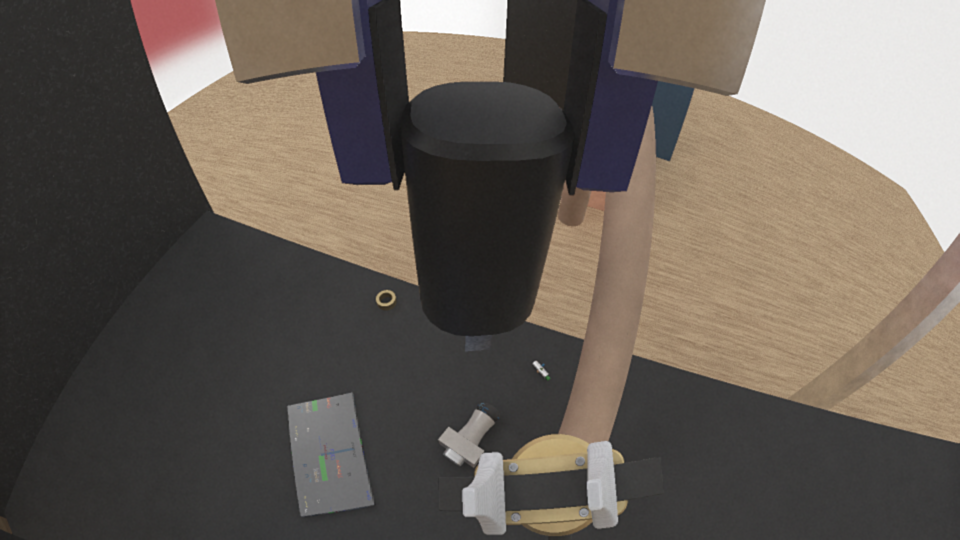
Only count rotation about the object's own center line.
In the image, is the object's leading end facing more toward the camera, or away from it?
Away
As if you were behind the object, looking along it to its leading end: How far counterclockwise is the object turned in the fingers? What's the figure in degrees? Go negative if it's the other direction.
8
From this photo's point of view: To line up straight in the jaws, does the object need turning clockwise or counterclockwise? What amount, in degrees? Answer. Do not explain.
Clockwise, 8 degrees
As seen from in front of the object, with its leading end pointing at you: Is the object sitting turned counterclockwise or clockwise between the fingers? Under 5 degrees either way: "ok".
Clockwise
